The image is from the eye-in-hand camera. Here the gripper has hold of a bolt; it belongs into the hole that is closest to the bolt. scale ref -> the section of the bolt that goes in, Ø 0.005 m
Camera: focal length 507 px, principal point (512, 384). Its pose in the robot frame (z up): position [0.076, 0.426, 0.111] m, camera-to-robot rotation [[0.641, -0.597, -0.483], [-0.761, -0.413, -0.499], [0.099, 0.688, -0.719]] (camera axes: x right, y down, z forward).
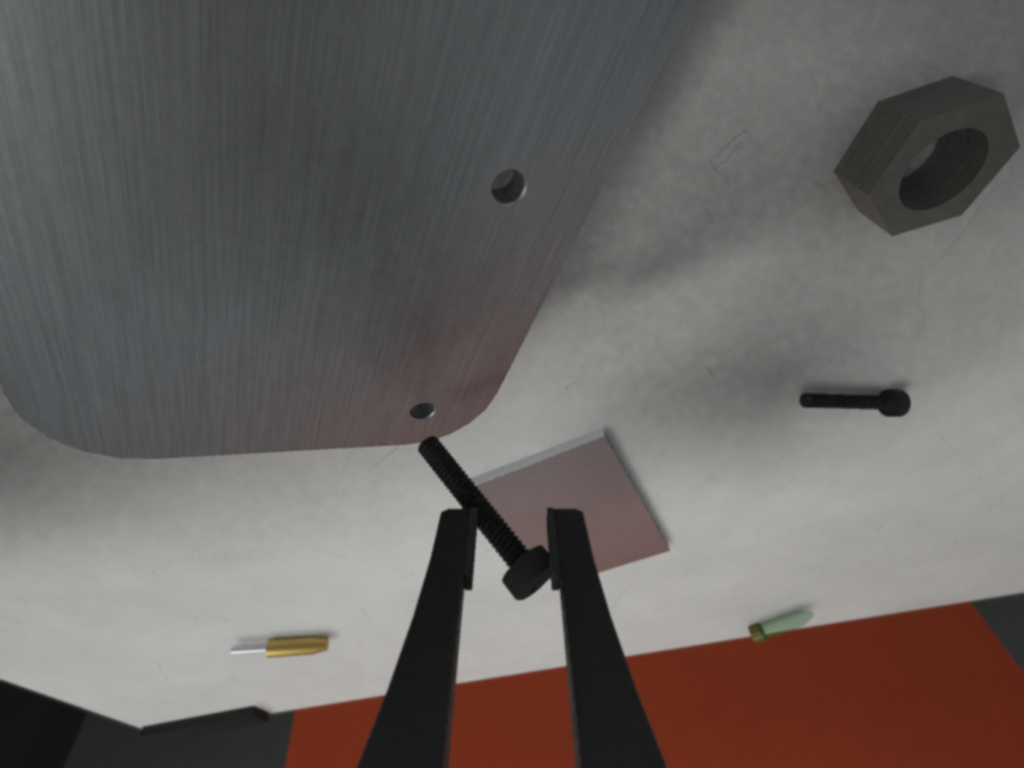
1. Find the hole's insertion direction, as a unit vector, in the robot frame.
[-0.09, 0.26, -0.96]
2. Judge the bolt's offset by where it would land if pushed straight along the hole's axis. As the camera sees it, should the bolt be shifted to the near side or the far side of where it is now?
the far side
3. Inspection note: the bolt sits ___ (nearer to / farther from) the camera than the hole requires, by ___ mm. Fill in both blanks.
Nearer to, 1.7 mm
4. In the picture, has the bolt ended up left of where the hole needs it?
Yes
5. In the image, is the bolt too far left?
Yes
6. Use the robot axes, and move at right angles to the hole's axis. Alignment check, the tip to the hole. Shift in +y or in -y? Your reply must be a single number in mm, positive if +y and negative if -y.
-1.9
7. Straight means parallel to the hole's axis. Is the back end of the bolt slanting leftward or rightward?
It slants rightward.
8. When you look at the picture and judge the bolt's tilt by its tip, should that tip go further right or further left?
The tip should go further right.
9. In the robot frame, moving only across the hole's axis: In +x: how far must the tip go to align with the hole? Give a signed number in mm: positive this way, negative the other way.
-0.5
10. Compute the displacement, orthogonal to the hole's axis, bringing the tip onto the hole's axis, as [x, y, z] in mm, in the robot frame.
[-0.5, -1.9, -0.5]
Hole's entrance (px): (422, 411)
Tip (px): (427, 444)
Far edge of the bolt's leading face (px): (429, 450)
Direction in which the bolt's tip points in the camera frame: [-0.61, -0.61, 0.50]
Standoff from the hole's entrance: 9.9 mm
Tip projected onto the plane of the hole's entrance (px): (416, 408)
